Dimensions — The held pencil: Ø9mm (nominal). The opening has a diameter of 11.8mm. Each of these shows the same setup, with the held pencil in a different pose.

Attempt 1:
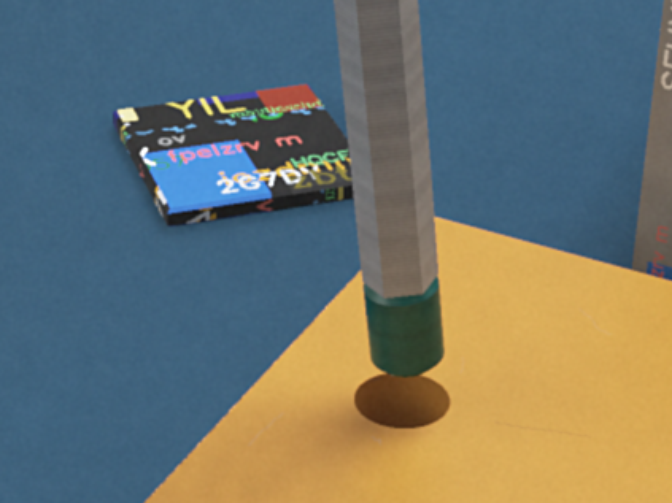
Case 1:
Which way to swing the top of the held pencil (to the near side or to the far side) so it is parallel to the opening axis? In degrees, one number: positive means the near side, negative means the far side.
-2
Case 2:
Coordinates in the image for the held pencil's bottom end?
[407, 359]
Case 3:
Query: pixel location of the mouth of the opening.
[402, 399]

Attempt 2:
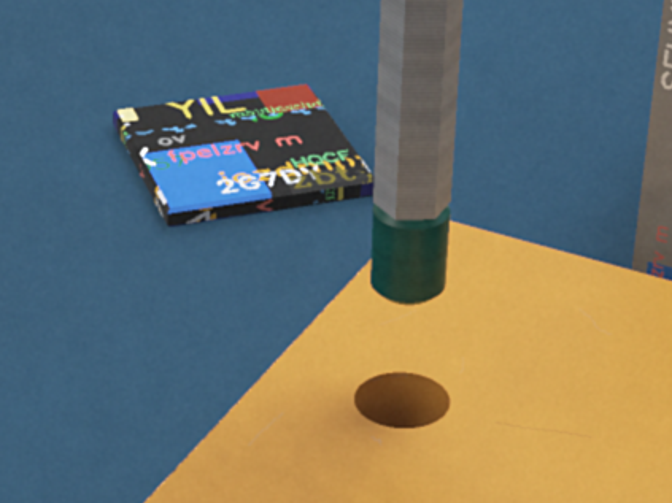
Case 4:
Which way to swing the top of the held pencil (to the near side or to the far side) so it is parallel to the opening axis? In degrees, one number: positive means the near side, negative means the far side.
0
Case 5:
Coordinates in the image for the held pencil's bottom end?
[407, 289]
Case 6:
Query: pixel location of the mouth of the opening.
[402, 399]

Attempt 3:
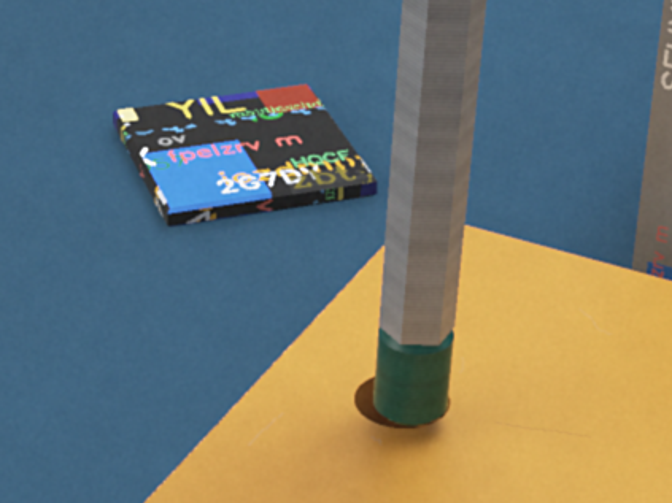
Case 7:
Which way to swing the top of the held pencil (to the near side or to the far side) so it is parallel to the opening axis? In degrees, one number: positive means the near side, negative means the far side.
0
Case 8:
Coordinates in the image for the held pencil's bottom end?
[409, 408]
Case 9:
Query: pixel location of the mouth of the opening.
[402, 399]

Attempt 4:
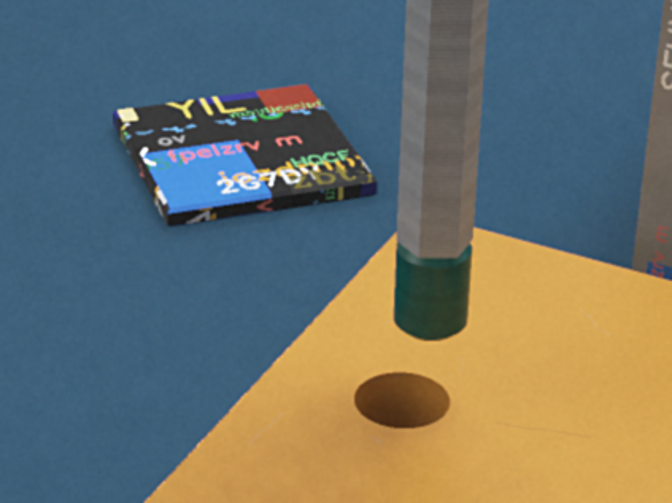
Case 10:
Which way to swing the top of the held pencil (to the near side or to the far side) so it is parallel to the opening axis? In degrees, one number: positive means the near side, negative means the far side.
0
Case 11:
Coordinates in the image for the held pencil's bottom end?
[430, 325]
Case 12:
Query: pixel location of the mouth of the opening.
[402, 399]

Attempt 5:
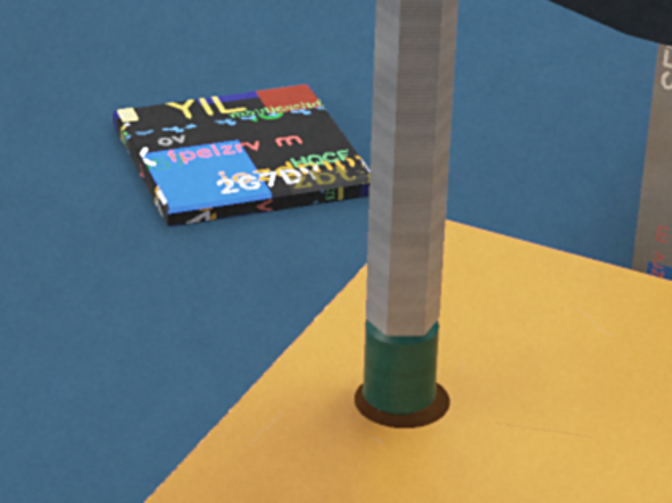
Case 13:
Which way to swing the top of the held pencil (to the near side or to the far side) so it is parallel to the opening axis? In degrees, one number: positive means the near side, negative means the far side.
0
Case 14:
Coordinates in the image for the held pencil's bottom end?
[398, 398]
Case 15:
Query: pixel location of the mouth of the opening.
[402, 399]

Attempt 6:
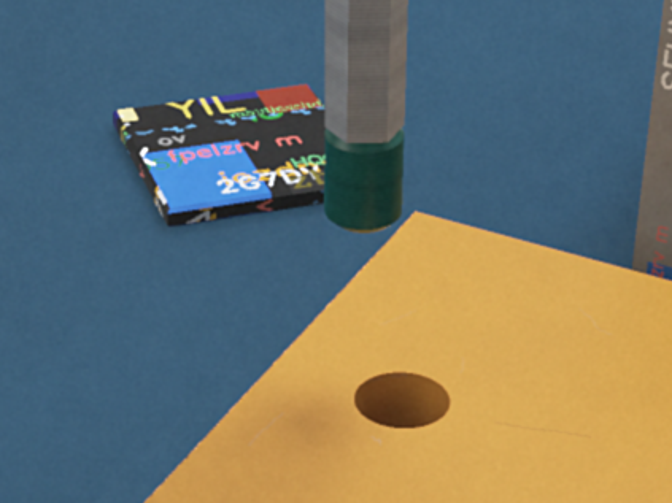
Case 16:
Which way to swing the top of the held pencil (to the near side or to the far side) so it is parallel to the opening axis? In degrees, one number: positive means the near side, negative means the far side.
0
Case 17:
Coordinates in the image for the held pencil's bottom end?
[363, 217]
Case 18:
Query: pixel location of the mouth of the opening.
[402, 399]

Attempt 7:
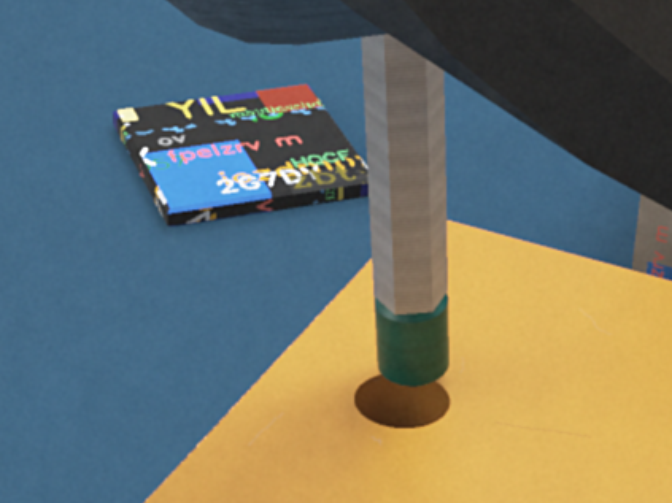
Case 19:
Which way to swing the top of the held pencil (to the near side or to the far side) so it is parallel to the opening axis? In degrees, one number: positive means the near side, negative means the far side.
-6
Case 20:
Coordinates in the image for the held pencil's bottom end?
[413, 368]
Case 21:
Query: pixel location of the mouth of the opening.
[402, 399]

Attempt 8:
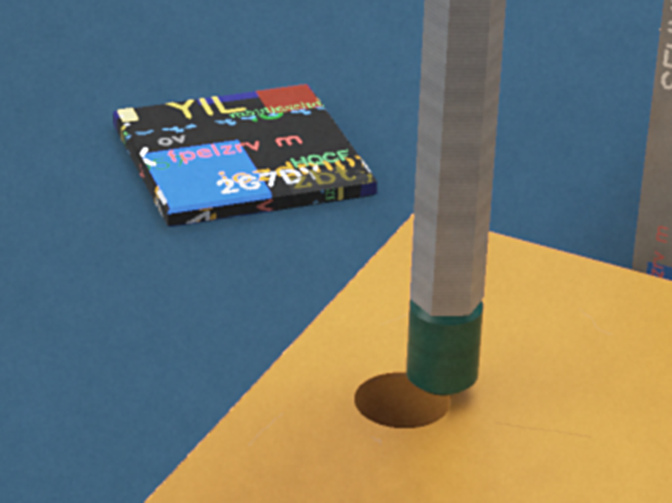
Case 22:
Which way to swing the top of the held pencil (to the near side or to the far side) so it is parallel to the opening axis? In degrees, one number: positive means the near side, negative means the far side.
0
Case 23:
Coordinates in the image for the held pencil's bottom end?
[441, 379]
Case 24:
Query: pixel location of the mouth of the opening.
[402, 399]
